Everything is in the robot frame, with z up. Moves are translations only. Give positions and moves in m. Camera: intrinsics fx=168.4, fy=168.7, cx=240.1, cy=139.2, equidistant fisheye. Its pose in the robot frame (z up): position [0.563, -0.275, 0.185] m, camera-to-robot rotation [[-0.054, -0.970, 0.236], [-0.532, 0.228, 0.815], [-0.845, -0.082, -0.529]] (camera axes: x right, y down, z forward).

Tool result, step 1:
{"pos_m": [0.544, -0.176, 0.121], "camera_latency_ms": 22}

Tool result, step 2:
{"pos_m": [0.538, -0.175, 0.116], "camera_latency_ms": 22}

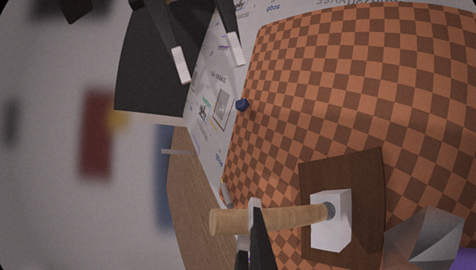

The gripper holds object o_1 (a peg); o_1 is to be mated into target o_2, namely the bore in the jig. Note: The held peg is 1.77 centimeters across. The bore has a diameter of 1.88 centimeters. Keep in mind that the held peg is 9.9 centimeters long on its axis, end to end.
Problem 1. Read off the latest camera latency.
22 ms
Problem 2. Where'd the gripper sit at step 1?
[0.544, -0.176, 0.121]
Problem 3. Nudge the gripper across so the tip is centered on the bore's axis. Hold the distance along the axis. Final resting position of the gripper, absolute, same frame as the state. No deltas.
[0.538, -0.178, 0.116]
